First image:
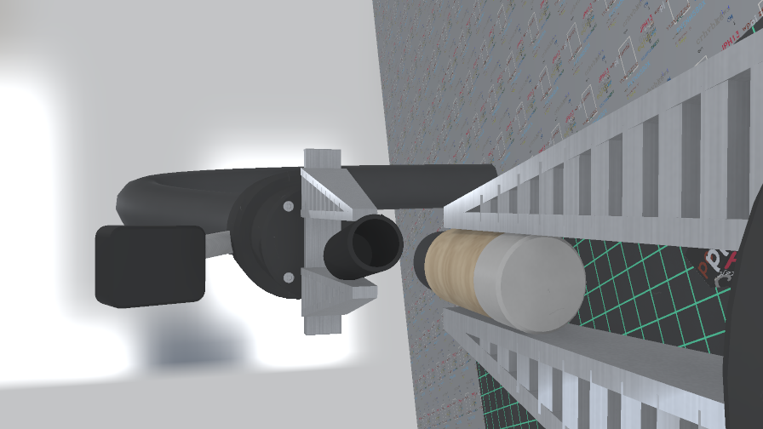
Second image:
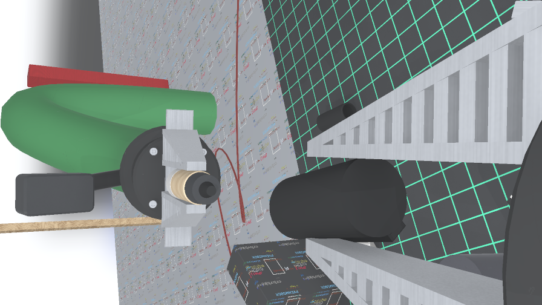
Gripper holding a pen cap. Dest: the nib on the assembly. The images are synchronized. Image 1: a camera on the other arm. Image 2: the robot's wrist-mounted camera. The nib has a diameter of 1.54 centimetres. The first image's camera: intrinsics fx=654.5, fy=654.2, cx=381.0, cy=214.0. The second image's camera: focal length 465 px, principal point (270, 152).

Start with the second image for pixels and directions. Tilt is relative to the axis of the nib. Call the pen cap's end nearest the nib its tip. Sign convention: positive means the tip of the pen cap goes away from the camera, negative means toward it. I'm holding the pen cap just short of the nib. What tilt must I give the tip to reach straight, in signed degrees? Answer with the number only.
-3
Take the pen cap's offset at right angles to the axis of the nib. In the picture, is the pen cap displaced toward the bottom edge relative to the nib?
No
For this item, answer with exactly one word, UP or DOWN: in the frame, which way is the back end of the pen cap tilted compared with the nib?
UP
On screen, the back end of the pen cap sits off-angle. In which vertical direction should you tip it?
Down
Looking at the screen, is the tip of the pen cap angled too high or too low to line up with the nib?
Too low
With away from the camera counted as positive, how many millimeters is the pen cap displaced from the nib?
5.6 mm
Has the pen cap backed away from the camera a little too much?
Yes
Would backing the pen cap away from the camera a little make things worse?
Yes
